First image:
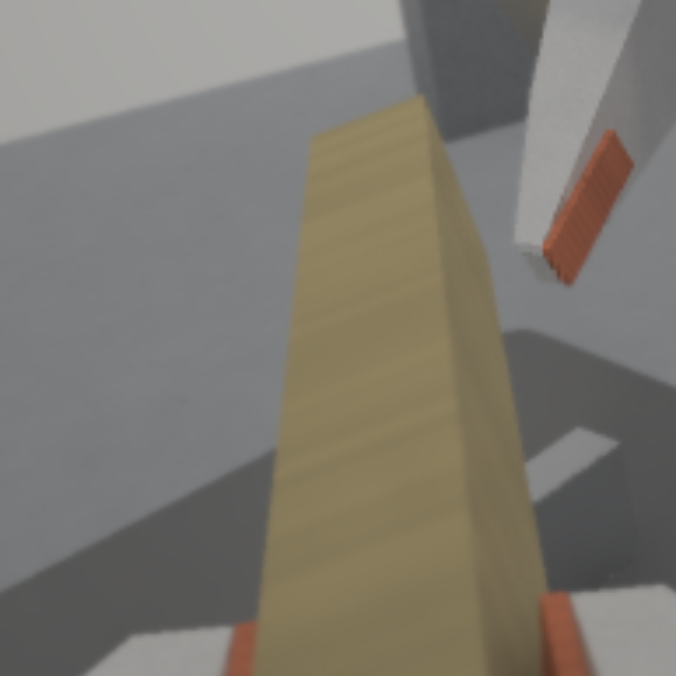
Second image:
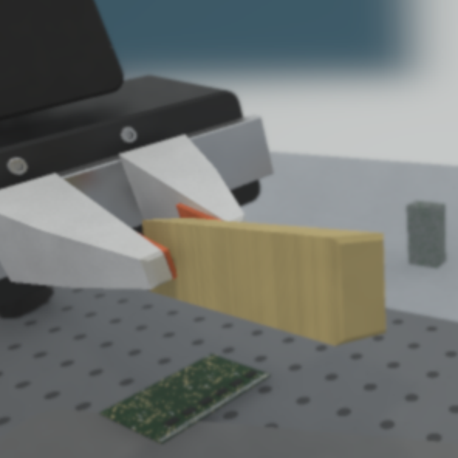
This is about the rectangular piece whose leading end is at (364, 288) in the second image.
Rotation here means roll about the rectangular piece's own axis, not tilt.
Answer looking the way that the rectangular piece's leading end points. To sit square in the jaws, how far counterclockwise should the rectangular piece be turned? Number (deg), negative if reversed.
-19

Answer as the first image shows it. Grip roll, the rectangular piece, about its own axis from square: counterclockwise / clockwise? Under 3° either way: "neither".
counterclockwise
